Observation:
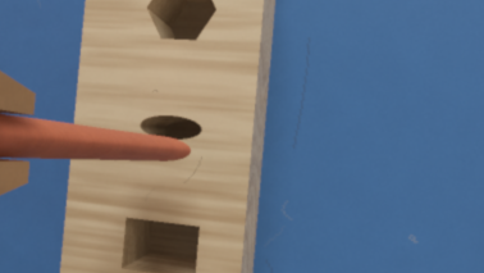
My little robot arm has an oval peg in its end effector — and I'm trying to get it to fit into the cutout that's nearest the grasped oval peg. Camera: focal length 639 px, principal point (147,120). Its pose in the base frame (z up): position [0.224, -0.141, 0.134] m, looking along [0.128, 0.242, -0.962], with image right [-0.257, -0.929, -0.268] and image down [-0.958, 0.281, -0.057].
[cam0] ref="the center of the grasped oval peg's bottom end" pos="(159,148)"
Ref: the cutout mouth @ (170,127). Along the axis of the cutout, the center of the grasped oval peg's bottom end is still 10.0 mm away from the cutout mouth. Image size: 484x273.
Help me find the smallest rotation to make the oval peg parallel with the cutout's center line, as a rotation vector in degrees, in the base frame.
[3, -2, 0]
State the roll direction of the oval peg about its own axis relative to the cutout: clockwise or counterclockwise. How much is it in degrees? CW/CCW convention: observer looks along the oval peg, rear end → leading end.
Counterclockwise, 1 degree
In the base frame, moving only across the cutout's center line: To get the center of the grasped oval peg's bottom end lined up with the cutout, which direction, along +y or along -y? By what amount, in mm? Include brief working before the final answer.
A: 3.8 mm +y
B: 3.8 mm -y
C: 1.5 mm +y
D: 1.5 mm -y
Move right ≈ 0.1 mm, along [-0.27, -0.96, 0.00]
Move down in the image ≈ -5.3 mm, along [-0.96, 0.27, 0.00]
y: 0.1 × -0.96 + -5.3 × 0.27 = -1.5 mm
Final answer: D
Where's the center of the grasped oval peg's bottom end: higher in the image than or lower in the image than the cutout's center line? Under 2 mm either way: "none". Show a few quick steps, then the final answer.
Leading end at (159,148), cutout at (170,127)
Gap along the axis ≈ 10.0 mm
Pushed straight in, it lands at (170,149)
Its miss has a component of 21.9 px down in the image
Scale that way ≈ 4.15 px/mm
Offset = 21.9 / 4.15 = 5.3 mm
Final answer: Lower
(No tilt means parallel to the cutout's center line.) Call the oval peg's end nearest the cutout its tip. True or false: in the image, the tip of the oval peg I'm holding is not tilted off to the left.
True
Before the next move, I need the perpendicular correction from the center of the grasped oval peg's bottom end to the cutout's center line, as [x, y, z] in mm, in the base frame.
[5.1, -1.5, 0.0]
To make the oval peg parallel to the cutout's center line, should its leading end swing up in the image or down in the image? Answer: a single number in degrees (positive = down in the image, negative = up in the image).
-1
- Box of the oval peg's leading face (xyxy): [133, 140, 187, 156]
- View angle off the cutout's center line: 14 degrees
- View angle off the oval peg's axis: 18 degrees
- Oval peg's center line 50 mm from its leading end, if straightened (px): (77,143)
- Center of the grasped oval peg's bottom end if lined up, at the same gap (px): (160,125)
